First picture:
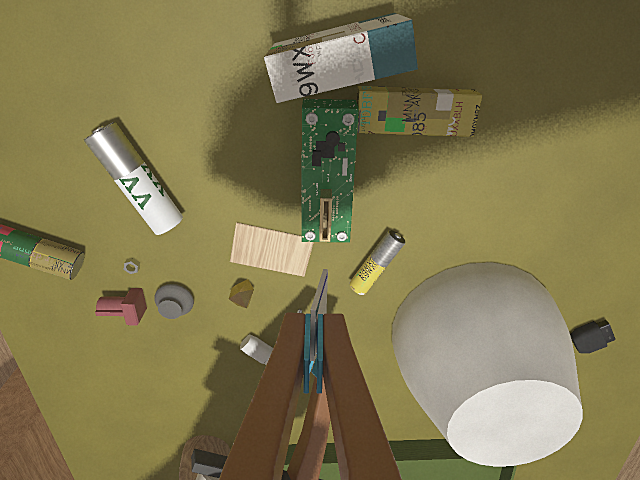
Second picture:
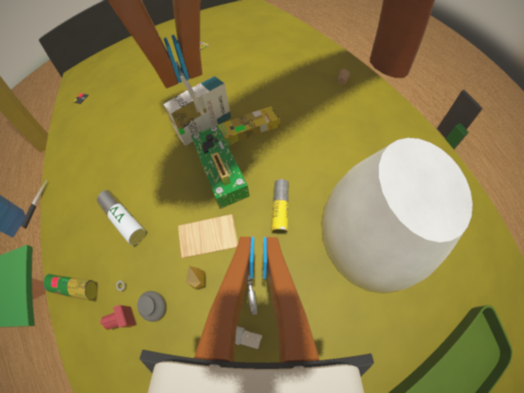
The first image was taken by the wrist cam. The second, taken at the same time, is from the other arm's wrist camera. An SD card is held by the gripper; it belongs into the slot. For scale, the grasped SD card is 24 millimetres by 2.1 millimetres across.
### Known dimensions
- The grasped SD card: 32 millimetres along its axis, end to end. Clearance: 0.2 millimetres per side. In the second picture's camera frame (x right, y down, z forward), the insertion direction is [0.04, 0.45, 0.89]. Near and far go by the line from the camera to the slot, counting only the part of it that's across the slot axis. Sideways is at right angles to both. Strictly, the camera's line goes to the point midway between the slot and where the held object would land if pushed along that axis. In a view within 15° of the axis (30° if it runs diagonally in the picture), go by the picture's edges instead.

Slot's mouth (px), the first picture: [325, 220]
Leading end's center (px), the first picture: [324, 292]
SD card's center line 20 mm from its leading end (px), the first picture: [317, 318]
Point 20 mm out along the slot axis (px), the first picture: [326, 237]
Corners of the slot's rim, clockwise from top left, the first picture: [324, 202], [328, 202], [327, 239], [323, 238]
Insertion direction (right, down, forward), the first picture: [0.00, -0.50, 0.87]
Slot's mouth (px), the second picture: [219, 164]
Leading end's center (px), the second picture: [199, 105]
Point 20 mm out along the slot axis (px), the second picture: [215, 151]
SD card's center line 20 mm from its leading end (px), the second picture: [186, 83]
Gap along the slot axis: 70.7 mm
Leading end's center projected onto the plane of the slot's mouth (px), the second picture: [218, 164]
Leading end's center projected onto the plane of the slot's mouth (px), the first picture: [323, 219]

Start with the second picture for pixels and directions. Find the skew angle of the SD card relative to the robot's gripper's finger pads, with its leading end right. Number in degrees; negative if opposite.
9

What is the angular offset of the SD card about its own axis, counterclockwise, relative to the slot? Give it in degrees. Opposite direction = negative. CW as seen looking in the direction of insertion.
0

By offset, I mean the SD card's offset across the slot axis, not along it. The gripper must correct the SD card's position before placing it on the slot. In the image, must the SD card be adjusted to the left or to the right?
To the right

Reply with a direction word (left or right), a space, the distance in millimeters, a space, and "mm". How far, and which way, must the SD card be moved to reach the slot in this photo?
right 1.1 mm

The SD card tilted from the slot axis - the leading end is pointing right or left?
Right

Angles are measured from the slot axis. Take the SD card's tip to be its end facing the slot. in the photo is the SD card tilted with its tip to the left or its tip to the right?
right

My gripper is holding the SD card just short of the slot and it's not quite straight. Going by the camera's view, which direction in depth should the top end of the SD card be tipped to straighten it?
Toward the camera

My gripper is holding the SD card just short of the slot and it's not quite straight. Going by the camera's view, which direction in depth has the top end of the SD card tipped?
Away from the camera

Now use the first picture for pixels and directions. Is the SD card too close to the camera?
Yes.

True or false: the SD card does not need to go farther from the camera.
False
